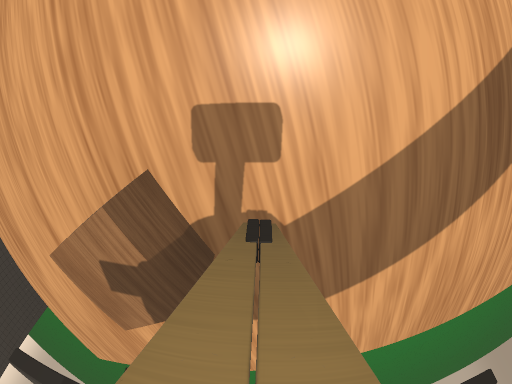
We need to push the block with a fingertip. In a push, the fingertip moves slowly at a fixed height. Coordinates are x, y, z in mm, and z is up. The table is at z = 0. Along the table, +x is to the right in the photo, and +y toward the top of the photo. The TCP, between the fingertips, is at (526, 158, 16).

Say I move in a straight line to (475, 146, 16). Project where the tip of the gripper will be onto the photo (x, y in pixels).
(165, 244)

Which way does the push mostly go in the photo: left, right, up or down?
left

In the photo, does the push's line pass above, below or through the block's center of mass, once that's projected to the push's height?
Through it

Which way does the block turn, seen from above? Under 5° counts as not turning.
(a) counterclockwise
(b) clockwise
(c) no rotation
c
